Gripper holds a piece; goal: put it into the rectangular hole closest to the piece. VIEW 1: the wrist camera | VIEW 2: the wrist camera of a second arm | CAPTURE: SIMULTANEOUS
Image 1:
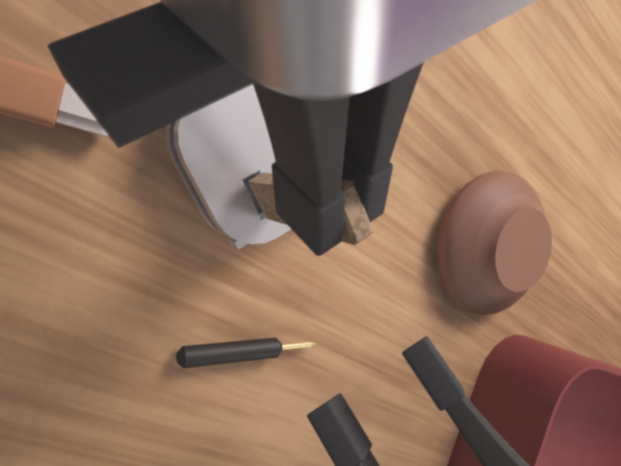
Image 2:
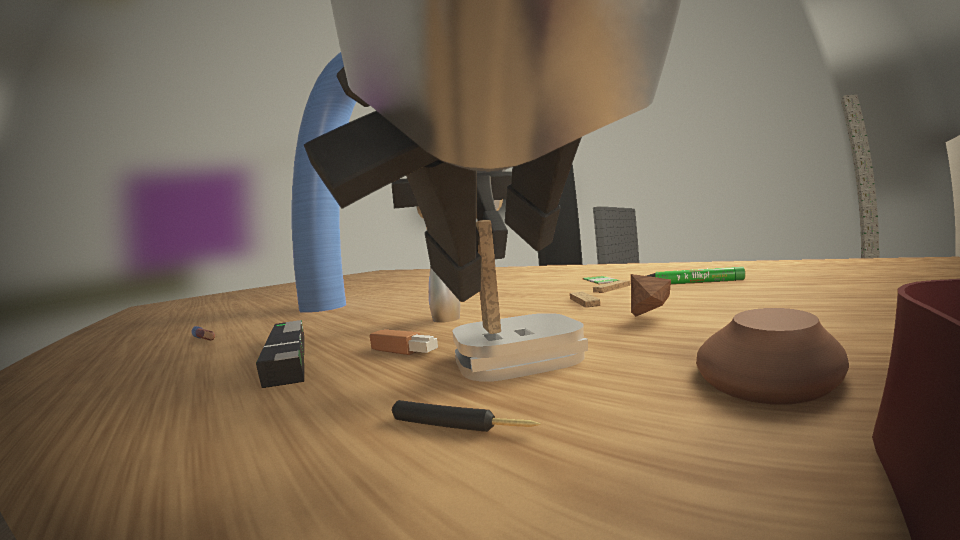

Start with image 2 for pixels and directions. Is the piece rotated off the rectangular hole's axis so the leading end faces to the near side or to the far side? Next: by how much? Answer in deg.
0°
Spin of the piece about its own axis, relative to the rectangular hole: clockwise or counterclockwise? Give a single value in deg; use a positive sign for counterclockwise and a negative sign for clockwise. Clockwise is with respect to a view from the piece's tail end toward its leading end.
0
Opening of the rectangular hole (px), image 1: (260, 195)
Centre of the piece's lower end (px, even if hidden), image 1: (263, 195)
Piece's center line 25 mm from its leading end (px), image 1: (296, 202)
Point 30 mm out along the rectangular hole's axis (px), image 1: (299, 202)
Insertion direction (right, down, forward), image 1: [-0.49, -0.15, 0.86]
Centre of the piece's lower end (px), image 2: (491, 330)
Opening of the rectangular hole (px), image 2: (492, 336)
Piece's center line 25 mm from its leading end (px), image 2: (487, 283)
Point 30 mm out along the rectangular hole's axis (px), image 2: (487, 279)
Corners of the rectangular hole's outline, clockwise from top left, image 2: (483, 334), (495, 332), (502, 338), (489, 340)
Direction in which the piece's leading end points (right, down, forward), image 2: [0.10, 0.99, 0.07]
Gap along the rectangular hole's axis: 3 mm
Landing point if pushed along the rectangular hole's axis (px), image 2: (492, 336)
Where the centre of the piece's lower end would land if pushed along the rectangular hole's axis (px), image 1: (260, 195)
